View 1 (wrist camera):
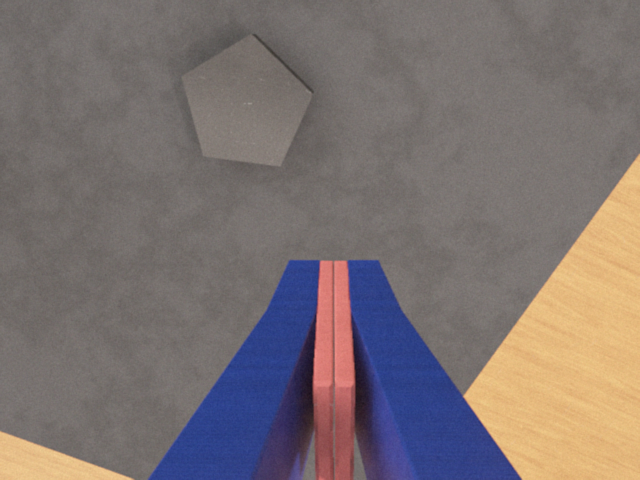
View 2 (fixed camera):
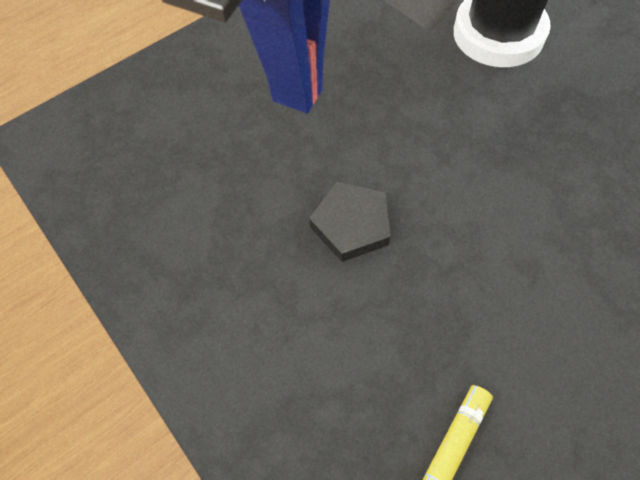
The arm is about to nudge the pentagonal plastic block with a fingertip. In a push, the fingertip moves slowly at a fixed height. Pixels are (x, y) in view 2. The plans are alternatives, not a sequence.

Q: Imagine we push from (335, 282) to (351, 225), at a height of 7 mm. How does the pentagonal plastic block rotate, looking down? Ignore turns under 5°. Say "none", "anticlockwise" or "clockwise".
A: none

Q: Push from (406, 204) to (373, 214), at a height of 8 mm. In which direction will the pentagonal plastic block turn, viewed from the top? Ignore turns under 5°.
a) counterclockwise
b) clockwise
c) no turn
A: c

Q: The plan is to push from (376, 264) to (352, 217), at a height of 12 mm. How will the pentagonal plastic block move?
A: It slides along with almost no turn.
